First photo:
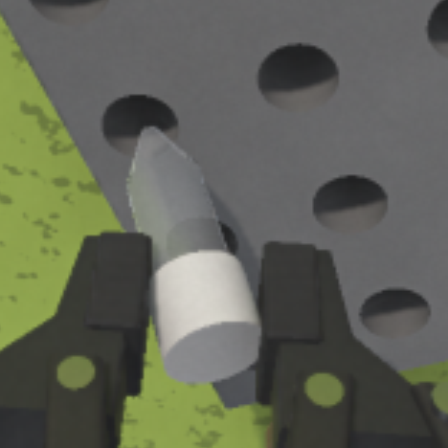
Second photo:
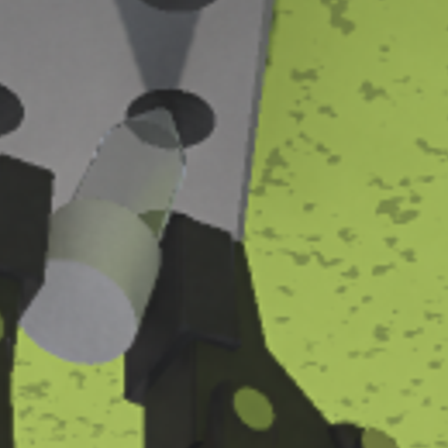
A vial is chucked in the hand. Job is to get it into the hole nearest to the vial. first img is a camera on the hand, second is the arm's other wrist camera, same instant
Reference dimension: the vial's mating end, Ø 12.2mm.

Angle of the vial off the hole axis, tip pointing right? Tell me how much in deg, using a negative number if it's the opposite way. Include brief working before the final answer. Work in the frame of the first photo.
Tip at (149, 133)
30 mm back along its center line: (193, 277)
If it were straight, that would be at (130, 257)
The difference has a component of 66.3 px right
At about 6.95 px/mm, that's 66.3 / 6.95 = 9.5 mm
Its rear end leans asin(9.5 / 30) = 18° that way, so its tip points left
Final answer: -18

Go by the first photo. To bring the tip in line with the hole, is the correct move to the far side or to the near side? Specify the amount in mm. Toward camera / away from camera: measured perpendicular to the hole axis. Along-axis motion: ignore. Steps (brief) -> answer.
The first photo: tip at (149, 133), hole at (140, 127)
The second photo: tip at (161, 117), hole at (170, 119)
Let g be the gap along the axis, d the offset away from the first photo's camera, and s the offset to the right in the first photo
s ≈ 1.7 mm
In the first photo it looks 0.7 mm out along the axis: 0.59 g + 0.81 d - 0.01 s = 0.7
In the second photo it looks -0.3 mm out along the axis: 0.75 g - 0.56 d - 0.35 s = -0.3
Solving: g = 0.7 mm, d = 0.4 mm
Final answer: near side, 0.4 mm

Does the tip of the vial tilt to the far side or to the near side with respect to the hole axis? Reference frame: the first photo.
near side

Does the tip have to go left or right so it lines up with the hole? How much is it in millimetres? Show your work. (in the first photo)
Tip at (149, 133), hole at (140, 127)
Gap along the axis ≈ 0.7 mm
Pushed straight in, it lands at (149, 130)
Its miss has a component of 10.2 px right
Scale that way ≈ 5.91 px/mm
Offset = 10.2 / 5.91 = 1.7 mm
Final answer: left, 1.7 mm

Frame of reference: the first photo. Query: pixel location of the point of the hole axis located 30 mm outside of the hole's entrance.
(119, 249)

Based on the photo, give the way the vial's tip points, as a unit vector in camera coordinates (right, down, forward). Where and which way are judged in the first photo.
[-0.24, -0.64, 0.73]

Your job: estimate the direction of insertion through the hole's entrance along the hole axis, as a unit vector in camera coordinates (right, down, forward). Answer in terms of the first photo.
[0.06, -0.51, 0.86]

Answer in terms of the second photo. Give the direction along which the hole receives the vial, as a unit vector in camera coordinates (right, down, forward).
[0.10, -0.65, 0.75]

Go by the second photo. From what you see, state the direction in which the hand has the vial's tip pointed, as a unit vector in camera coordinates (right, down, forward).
[0.30, -0.40, 0.86]

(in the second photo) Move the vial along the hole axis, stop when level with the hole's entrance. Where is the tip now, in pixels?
(161, 113)

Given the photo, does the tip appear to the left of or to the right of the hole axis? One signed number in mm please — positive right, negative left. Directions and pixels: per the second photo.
-1.3

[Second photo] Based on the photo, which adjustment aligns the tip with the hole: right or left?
right
